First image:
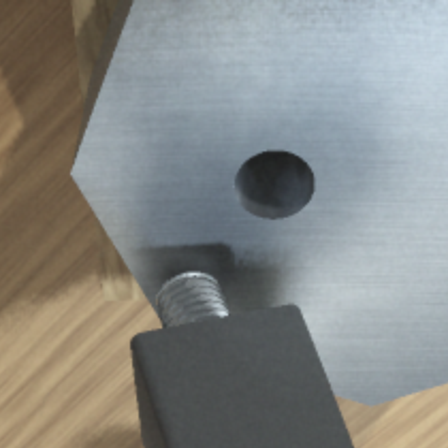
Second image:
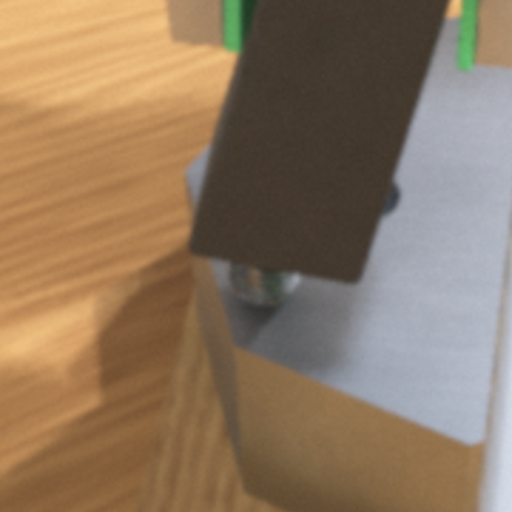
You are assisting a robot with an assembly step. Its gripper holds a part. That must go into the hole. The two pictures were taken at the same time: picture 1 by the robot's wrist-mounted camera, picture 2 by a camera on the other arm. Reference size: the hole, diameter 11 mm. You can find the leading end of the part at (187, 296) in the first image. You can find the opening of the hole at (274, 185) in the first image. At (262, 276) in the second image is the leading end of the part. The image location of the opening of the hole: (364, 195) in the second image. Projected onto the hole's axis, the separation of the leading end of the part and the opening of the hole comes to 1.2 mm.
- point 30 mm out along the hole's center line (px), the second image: (367, 39)
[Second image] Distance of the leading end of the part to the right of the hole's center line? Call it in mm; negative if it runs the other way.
-14.6
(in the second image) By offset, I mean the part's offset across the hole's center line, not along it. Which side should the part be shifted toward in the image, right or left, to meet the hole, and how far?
Right, 14.6 mm
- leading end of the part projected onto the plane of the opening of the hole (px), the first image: (187, 291)
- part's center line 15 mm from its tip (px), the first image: (213, 367)
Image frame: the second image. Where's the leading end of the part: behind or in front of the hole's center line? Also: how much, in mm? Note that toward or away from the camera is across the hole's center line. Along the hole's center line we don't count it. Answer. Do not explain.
15.9 mm in front
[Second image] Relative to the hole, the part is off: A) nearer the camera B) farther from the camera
A
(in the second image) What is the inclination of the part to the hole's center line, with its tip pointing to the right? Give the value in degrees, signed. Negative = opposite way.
-12
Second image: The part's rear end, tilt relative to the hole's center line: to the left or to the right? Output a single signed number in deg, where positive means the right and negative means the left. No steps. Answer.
12
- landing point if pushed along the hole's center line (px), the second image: (262, 282)
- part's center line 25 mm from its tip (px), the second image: (298, 162)
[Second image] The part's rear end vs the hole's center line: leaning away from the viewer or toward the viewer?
toward
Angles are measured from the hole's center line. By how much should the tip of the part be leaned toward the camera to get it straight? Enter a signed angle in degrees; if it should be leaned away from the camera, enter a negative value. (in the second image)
7°
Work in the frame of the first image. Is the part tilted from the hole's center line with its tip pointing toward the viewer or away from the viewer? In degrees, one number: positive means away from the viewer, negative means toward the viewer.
-6
